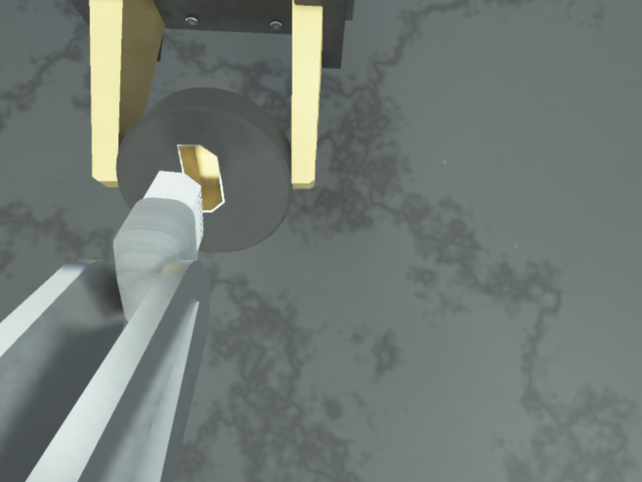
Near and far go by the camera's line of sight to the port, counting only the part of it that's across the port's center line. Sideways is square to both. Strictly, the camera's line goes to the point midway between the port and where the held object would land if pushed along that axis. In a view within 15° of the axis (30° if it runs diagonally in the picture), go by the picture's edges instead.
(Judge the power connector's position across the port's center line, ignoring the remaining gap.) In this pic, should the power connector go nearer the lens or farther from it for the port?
Farther

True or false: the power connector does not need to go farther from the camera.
False

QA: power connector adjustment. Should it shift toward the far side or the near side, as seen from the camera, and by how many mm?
Far side, 1.6 mm

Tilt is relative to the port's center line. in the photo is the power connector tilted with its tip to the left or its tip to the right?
left

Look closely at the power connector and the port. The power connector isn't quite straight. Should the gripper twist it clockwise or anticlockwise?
anticlockwise

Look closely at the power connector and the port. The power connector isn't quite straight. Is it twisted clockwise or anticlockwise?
clockwise

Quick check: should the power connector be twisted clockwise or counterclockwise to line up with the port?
counterclockwise

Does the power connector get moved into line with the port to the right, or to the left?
right
